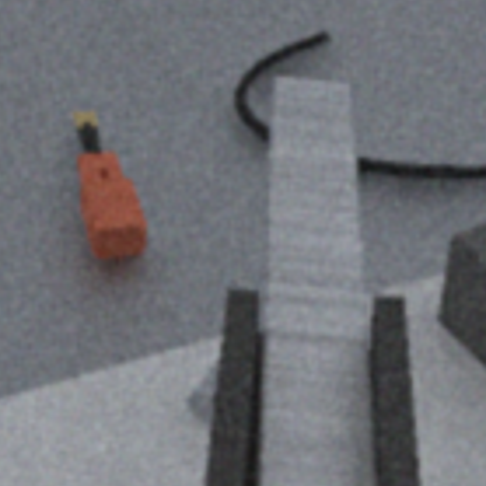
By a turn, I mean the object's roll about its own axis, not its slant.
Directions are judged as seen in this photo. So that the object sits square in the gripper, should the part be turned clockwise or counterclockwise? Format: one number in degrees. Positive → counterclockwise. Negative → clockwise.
5
